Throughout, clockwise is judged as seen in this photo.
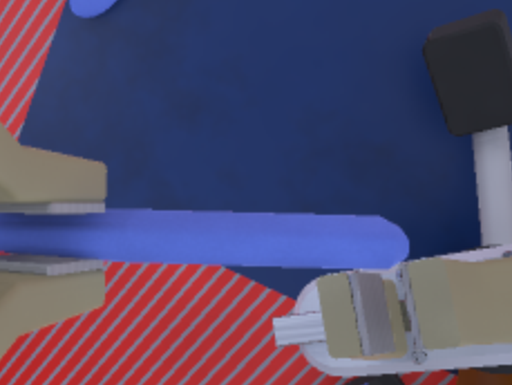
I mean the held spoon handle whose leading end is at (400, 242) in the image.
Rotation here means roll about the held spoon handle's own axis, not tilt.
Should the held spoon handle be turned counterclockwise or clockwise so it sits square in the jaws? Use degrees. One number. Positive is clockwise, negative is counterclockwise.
-27

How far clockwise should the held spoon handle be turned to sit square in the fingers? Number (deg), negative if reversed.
-27
